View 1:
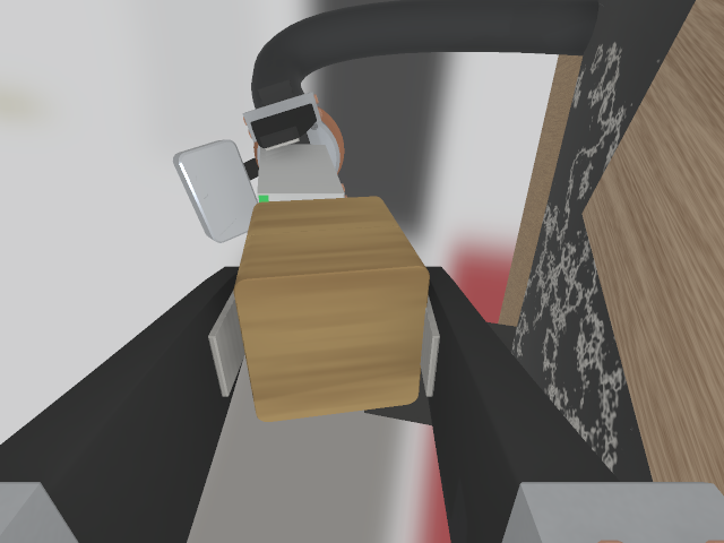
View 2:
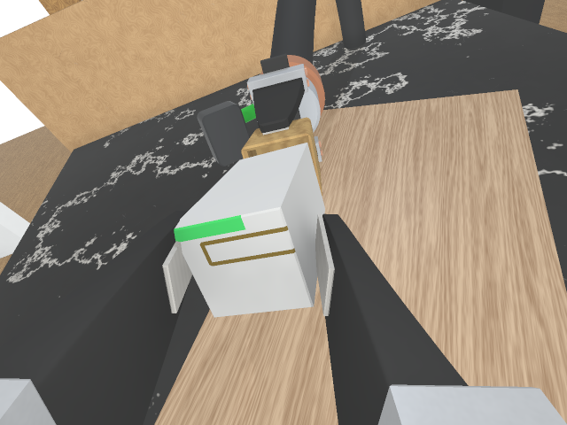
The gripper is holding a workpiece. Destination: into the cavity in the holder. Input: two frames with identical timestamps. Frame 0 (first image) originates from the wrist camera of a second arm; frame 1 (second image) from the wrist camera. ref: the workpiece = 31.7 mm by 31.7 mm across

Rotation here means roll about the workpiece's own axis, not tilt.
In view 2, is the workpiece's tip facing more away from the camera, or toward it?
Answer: away
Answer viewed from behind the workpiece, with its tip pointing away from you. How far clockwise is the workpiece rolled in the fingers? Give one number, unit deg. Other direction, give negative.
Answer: -18
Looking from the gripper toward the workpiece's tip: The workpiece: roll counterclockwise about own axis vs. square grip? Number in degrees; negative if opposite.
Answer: 18
